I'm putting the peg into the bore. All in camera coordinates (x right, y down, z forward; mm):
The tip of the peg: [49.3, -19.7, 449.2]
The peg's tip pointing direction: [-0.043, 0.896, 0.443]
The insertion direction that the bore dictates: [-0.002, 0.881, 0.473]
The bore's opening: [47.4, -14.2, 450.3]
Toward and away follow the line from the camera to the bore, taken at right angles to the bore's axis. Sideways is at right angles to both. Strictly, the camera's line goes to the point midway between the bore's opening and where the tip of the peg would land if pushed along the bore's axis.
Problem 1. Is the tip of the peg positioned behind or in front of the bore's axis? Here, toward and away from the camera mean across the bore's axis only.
Behind

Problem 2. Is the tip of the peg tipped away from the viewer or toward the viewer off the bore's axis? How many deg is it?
Toward, 2 degrees

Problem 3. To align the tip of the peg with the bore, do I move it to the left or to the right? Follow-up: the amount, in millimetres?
Left, 1.7 mm

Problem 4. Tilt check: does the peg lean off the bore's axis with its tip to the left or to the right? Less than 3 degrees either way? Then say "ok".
ok
